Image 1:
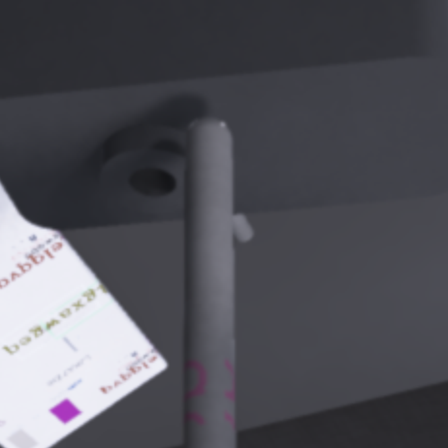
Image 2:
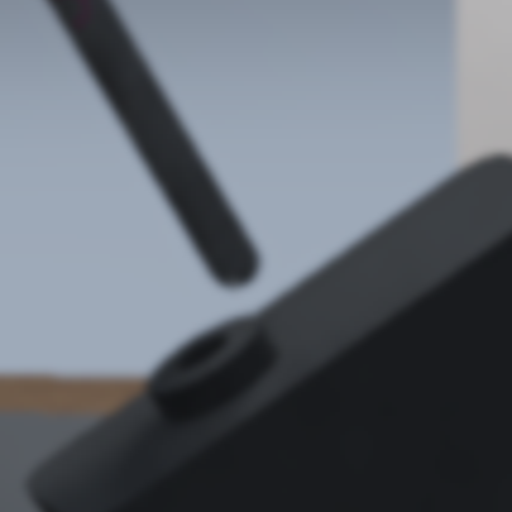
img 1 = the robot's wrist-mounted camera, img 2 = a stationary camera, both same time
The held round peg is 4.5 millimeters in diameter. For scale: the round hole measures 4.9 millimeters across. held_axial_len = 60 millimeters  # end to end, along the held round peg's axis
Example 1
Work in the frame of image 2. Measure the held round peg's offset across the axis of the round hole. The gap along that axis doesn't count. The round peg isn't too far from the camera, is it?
Yes, it is.

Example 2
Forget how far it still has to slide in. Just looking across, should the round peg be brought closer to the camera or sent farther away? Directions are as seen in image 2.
closer

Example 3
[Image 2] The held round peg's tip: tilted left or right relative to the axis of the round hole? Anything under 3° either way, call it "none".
none

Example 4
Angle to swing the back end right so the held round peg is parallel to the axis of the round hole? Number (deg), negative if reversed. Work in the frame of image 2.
-1

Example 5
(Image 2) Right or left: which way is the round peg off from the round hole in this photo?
It's off to the right.

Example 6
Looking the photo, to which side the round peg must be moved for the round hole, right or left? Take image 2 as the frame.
Left

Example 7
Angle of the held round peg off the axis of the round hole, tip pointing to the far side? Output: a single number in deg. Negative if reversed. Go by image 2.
1
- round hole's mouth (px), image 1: (153, 182)
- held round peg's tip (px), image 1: (208, 122)
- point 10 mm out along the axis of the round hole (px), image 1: (149, 264)
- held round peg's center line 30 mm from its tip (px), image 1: (209, 405)
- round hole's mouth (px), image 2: (202, 353)
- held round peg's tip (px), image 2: (246, 283)
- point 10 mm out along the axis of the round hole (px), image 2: (139, 252)
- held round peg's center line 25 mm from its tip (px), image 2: (96, 30)
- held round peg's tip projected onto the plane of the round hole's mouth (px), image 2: (247, 285)
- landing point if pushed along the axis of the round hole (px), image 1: (208, 121)

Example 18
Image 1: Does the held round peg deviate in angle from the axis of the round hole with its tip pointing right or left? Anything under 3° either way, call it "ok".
ok
